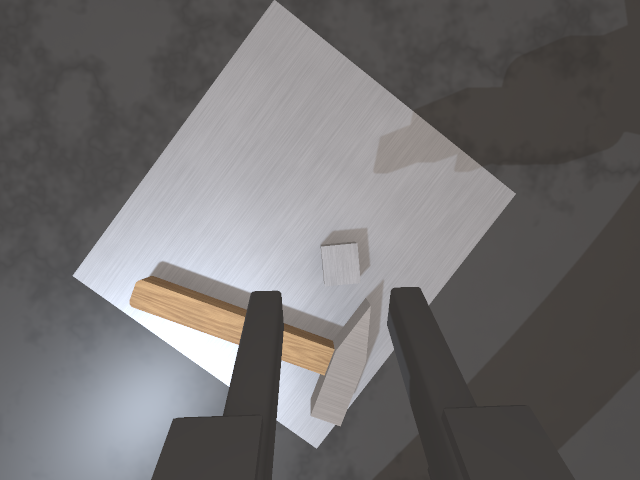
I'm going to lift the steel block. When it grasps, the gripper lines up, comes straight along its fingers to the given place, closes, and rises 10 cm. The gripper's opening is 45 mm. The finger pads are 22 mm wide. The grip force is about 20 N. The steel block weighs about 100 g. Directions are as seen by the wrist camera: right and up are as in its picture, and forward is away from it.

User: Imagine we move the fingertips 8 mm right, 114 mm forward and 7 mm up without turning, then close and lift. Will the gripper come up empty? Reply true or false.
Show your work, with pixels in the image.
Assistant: Open fingertips: (309, 270) and (368, 268)
Their height above the table: 10 mm
Way in: clear.
The fingers overlap it by 11 mm from their tips.
Width at the pads: 27 mm
Once gripped, the pads press on it head-on.
Weight: about 100 g
Center of mass: (340, 263)
The pads can hold that.
Answer: false
